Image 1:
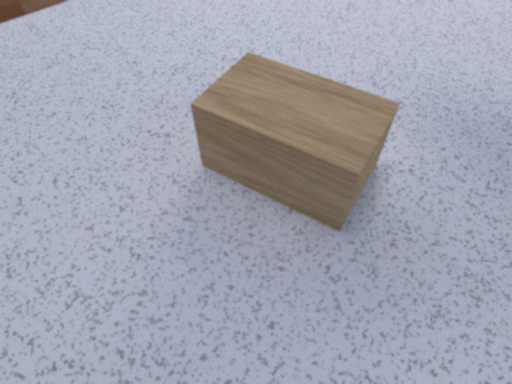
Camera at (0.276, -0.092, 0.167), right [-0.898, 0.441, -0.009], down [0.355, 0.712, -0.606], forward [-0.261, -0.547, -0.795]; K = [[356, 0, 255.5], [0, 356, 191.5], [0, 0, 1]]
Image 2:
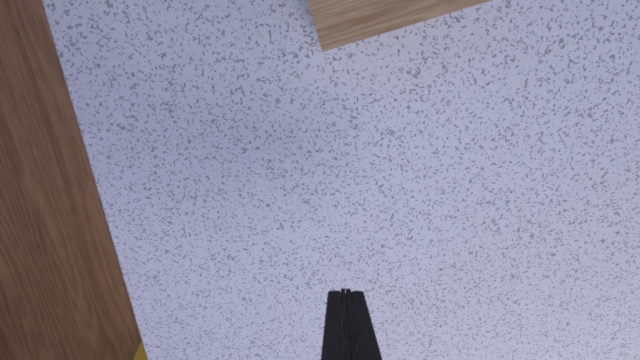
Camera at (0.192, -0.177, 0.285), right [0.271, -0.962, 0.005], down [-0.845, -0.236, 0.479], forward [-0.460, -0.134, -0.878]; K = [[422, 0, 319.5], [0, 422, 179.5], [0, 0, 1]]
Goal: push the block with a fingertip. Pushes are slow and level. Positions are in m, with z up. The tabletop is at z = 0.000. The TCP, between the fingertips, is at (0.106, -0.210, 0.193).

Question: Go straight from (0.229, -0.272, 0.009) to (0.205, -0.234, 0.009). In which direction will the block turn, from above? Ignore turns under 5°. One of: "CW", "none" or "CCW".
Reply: none
